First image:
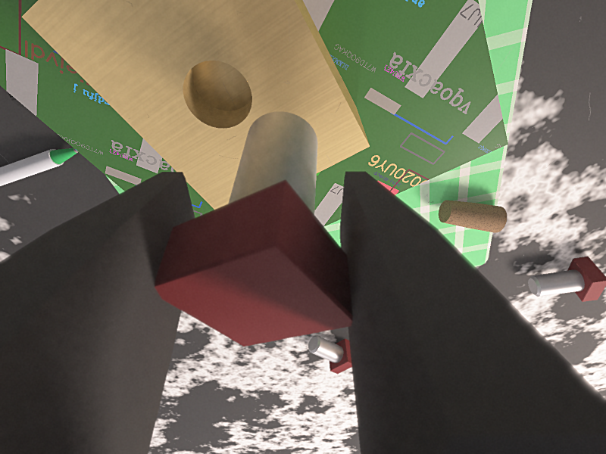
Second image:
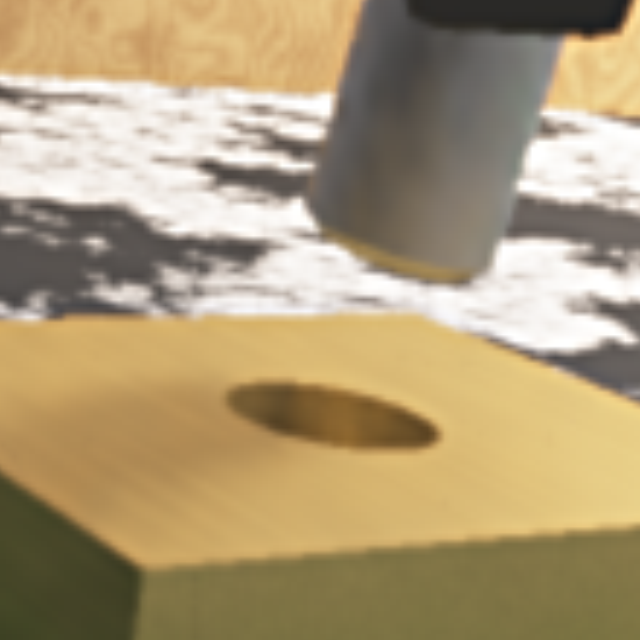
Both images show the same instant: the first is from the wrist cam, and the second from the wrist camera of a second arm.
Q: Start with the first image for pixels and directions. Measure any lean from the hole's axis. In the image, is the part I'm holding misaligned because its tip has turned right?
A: Yes
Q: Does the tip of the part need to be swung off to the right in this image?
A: No.
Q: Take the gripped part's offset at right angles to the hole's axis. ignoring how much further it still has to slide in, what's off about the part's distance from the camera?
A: it's too far
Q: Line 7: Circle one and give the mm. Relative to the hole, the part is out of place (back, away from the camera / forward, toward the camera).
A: Back, away from the camera, 1.6 mm
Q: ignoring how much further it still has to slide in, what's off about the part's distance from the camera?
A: it's too far
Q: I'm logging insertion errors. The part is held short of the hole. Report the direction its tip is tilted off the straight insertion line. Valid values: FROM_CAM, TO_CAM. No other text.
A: TO_CAM
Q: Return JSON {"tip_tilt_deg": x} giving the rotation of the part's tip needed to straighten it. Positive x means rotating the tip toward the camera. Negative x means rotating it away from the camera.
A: {"tip_tilt_deg": -8.4}
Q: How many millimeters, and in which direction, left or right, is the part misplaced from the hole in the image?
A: 19.9 mm, right
